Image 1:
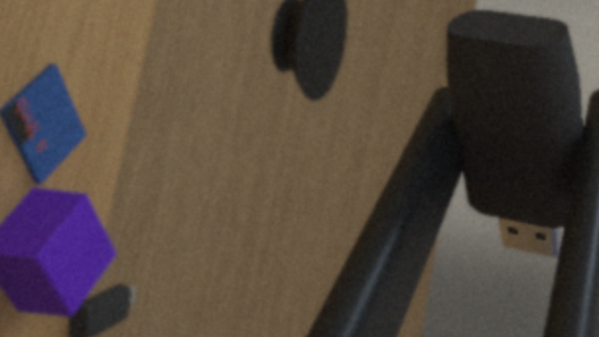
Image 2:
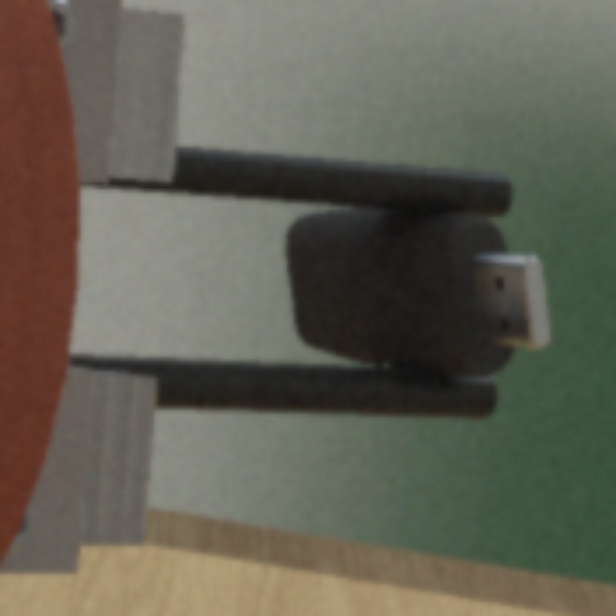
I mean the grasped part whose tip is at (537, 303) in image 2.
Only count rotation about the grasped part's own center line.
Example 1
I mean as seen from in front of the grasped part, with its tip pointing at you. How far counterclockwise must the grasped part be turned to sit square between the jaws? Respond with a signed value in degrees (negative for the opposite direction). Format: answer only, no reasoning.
-16

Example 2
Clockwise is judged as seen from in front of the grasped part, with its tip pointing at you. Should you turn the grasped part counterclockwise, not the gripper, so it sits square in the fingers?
No

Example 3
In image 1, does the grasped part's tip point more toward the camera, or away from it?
Away

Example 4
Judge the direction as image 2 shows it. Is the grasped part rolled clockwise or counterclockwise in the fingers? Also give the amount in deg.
Counterclockwise, 16°
